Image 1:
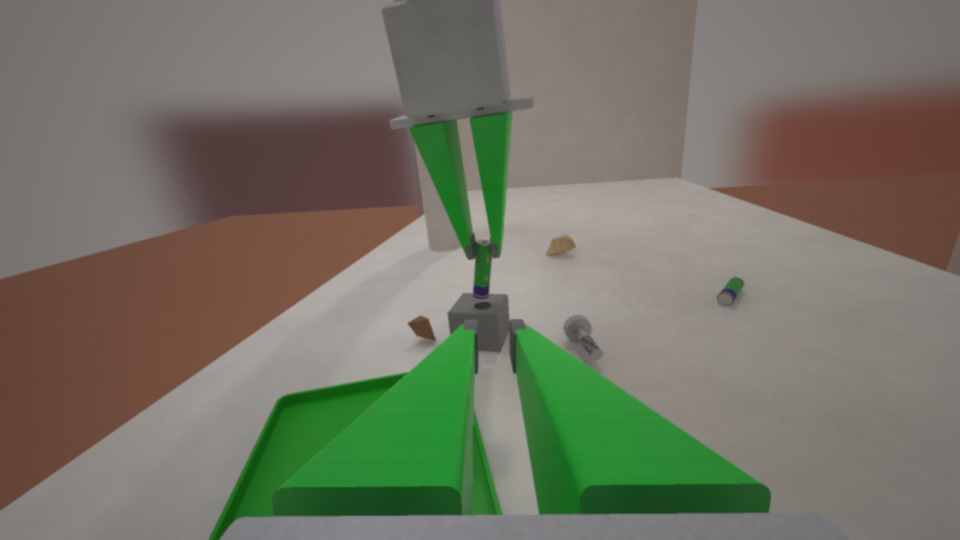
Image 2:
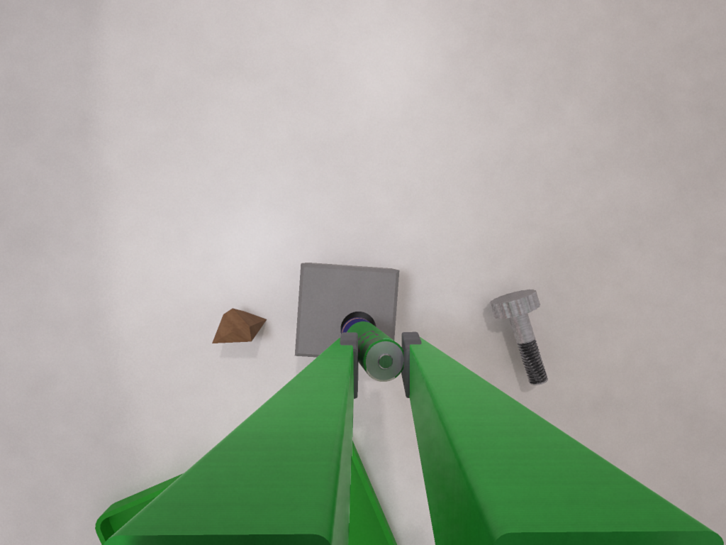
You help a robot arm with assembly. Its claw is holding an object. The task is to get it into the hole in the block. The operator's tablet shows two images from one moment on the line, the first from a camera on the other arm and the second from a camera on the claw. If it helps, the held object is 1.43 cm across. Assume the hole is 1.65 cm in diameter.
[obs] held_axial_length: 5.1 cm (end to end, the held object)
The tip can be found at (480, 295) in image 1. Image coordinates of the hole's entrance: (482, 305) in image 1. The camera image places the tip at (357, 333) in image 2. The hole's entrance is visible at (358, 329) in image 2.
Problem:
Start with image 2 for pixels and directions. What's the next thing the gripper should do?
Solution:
Tilt the object's tail end 9 degrees to the left, pivoting on its tip. Shift the object 0.001 m to the right. Then push it straight in.
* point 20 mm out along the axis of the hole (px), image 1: (480, 284)
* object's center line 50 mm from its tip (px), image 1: (484, 241)
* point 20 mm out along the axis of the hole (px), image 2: (359, 336)
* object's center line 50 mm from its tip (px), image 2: (384, 360)
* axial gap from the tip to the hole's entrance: 0.010 m
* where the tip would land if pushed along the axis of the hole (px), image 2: (356, 329)
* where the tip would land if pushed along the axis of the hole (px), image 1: (481, 305)
